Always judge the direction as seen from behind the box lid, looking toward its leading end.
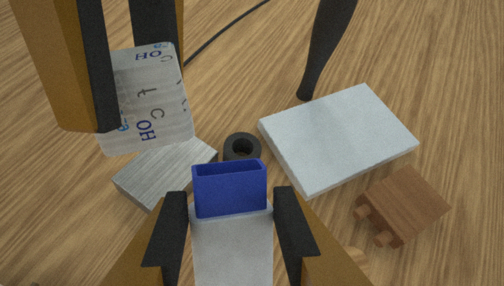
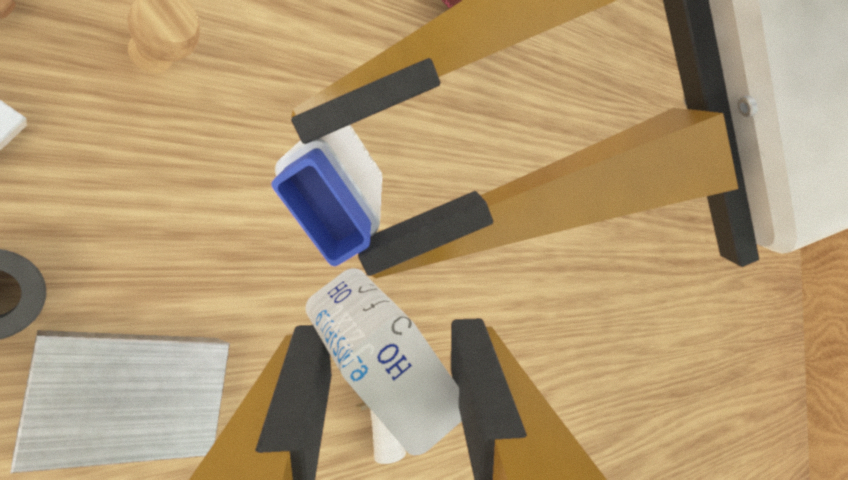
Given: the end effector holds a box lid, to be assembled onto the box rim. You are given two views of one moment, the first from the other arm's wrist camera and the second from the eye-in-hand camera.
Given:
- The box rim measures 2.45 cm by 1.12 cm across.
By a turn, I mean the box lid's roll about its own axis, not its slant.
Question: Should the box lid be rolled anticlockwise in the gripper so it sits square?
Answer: No
